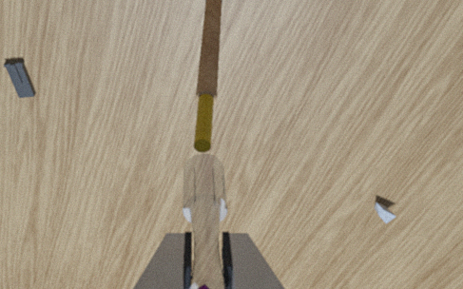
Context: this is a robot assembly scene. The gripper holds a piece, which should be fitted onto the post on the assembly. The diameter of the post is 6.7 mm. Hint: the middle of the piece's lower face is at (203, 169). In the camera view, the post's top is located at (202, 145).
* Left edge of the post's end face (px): (193, 145)
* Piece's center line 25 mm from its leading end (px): (205, 215)
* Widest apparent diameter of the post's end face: 18 px
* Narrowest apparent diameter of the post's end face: 14 px
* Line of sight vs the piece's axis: 38 degrees
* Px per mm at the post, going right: 2.6
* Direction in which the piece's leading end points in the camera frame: [-0.01, -0.64, 0.77]
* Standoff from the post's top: 8 mm
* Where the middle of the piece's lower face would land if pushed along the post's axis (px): (204, 155)
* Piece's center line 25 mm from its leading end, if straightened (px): (200, 218)
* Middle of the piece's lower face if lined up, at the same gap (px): (201, 159)
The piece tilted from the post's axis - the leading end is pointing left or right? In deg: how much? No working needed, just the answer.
Left, 4 degrees
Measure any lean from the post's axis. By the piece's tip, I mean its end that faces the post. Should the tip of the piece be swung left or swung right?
It should be swung right.
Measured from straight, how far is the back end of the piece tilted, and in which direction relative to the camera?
3°, toward the camera
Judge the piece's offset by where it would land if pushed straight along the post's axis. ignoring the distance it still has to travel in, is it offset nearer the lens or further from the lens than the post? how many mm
further from the lens, 5 mm
